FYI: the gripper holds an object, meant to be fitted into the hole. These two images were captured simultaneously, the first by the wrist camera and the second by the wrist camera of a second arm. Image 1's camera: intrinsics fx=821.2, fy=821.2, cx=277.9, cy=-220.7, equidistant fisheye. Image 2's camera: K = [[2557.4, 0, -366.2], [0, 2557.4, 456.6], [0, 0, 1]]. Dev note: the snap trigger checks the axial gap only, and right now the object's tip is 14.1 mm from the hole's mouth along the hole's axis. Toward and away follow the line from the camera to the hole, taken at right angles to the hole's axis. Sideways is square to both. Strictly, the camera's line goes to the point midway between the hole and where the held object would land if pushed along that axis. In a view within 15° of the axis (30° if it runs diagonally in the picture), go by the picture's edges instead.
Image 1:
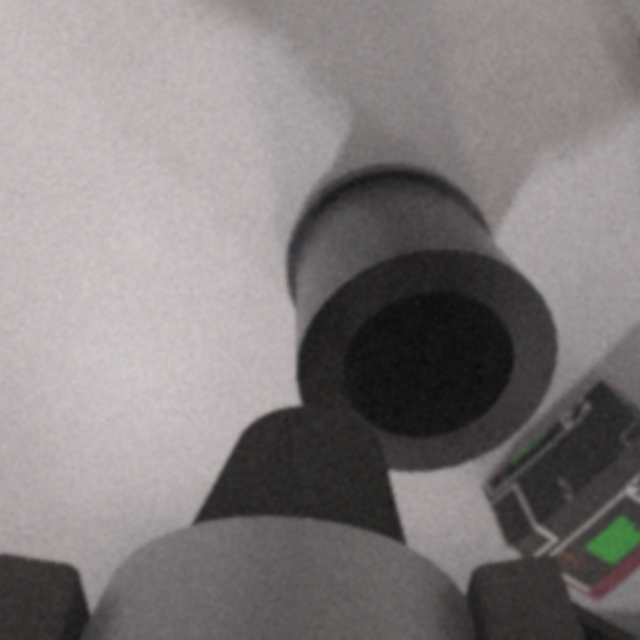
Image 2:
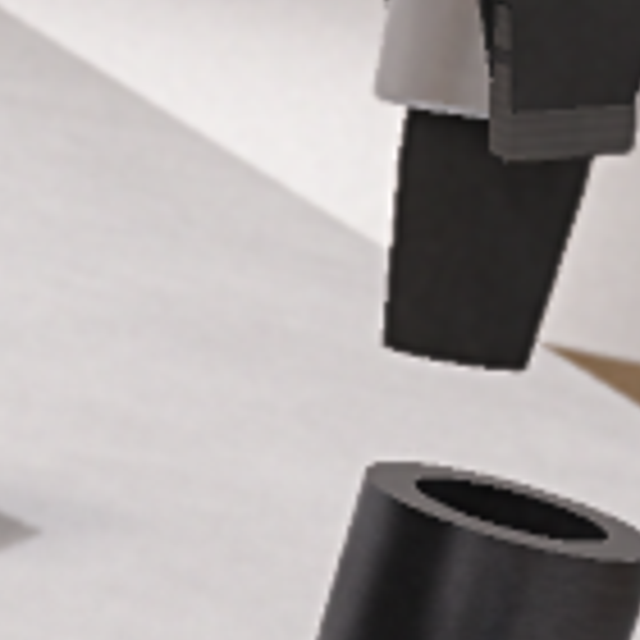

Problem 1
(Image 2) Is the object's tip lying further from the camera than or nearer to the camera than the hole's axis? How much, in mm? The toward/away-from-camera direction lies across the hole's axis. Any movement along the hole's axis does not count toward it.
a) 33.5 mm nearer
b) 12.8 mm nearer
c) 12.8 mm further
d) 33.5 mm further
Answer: c
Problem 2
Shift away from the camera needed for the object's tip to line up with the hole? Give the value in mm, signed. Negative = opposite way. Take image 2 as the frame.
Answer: -12.8
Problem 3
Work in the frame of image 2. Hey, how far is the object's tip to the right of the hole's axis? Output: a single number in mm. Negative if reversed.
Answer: -11.5
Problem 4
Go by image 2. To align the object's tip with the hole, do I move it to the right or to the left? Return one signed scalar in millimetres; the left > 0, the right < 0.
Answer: -11.5
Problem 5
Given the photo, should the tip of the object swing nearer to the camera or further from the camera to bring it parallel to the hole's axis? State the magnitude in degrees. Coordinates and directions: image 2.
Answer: 3° further
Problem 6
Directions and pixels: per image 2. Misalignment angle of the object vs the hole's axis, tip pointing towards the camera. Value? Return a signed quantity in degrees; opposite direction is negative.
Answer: 3
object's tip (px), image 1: (308, 463)
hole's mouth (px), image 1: (429, 367)
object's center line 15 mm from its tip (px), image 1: (298, 537)
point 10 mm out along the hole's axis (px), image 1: (442, 399)
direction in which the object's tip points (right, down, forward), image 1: [0.10, 0.22, 0.97]
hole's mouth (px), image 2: (510, 509)
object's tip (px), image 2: (453, 356)
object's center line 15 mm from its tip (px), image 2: (477, 238)
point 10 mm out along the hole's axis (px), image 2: (534, 430)
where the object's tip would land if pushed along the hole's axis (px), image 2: (422, 463)
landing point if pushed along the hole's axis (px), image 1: (307, 412)
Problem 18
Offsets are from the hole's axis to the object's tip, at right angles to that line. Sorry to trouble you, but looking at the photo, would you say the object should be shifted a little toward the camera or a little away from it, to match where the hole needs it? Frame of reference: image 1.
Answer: toward
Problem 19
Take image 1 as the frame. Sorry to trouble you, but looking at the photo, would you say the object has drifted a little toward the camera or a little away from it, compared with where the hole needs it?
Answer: away
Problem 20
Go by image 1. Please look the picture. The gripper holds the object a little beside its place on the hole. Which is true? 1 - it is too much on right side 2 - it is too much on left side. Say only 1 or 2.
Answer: 2
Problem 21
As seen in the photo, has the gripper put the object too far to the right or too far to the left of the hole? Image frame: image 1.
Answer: It has put it too far to the left.
